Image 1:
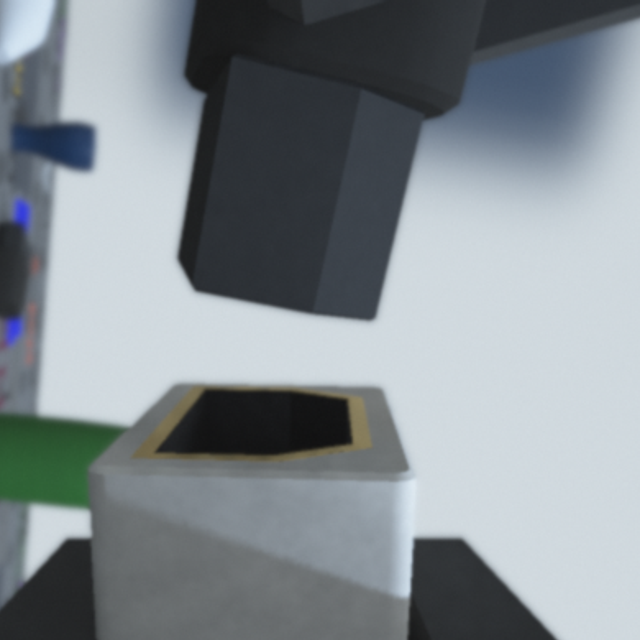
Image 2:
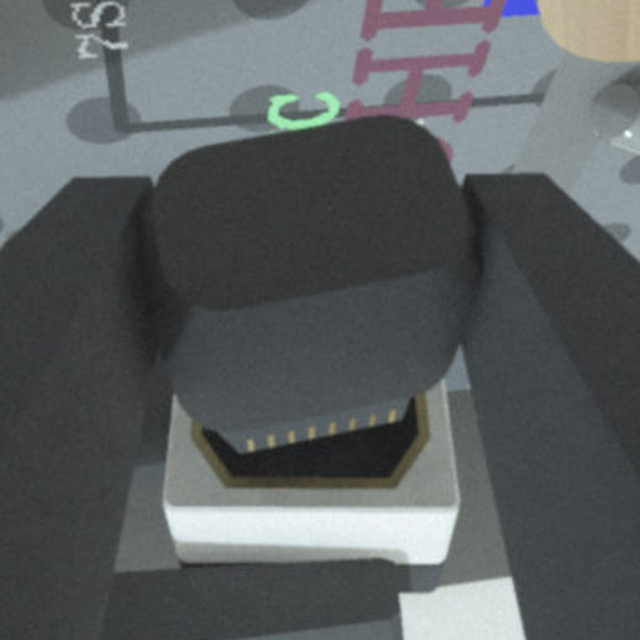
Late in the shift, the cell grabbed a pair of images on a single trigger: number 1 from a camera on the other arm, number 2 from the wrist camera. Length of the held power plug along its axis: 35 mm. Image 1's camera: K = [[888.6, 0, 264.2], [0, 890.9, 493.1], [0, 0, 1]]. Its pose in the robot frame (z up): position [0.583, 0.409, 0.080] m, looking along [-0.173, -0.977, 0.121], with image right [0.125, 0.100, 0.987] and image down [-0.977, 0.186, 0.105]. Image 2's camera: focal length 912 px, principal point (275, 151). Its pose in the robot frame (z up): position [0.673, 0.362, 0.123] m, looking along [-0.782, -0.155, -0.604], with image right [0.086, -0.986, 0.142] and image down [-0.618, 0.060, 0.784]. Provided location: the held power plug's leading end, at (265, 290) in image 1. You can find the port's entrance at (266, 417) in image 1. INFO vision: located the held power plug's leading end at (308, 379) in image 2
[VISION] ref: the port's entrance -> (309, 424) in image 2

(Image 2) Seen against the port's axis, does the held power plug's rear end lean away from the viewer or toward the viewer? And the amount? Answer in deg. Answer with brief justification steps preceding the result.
Tip at (308, 379)
30 mm back along its center line: (307, 240)
If it were straight, that would be at (306, 178)
The difference has a component of 57.3 px toward the viewer
At about 9.83 px/mm, that's 57.3 / 9.83 = 5.8 mm
Its rear end leans asin(5.8 / 30) = 11° that way, so its tip points away from the viewer
Final answer: 11° toward
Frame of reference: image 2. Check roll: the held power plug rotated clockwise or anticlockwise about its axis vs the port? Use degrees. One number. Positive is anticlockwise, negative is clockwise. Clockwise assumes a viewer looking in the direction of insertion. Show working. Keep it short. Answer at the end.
Across its tip, its midline runs from (196, 402) to (418, 356)
Matched to the port, that would run from (195, 379) to (423, 379)
So it's rolled about 12° anticlockwise
Final answer: 12
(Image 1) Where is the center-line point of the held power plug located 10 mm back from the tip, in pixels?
(295, 141)
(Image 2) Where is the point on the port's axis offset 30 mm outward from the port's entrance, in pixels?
(308, 251)
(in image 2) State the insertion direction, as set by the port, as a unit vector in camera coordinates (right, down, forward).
[0.03, 0.70, 0.71]
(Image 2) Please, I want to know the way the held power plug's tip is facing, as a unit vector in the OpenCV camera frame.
[0.03, 0.55, 0.83]
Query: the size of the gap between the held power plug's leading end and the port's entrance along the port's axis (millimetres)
9.1
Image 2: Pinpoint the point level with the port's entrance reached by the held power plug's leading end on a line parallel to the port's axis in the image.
(309, 423)
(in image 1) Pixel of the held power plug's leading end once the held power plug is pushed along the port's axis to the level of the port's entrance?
(265, 417)
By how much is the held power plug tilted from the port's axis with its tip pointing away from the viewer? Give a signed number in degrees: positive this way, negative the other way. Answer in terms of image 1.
1
